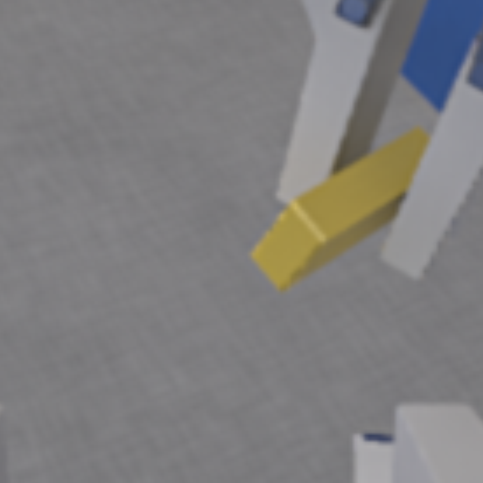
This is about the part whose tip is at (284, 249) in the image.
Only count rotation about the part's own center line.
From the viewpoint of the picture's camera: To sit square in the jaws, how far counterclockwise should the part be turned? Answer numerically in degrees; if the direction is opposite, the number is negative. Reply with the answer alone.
+16.0
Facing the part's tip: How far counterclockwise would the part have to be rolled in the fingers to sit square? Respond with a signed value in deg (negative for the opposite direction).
+16.0
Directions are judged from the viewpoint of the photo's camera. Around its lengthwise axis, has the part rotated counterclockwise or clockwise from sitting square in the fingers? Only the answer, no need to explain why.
clockwise
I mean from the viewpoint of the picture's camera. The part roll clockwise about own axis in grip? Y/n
yes
